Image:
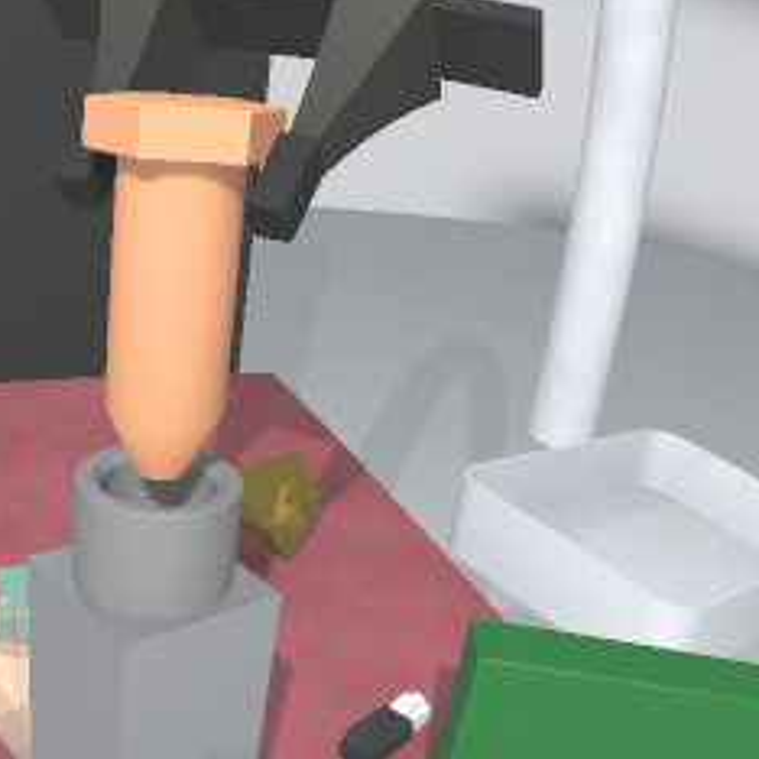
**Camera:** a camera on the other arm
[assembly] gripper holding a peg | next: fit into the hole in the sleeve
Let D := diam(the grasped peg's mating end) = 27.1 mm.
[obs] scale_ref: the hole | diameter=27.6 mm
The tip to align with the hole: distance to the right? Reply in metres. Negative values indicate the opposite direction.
0.0000

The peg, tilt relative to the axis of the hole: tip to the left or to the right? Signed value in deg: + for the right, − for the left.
0

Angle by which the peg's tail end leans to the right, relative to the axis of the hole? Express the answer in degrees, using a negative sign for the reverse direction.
0
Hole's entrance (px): [159, 476]
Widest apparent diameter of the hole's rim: 118 px
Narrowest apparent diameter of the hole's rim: 50 px
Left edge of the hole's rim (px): [100, 473]
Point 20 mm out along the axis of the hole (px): [165, 397]
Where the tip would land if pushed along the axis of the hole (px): [159, 476]
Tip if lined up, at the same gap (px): [159, 470]
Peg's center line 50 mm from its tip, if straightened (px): [175, 262]
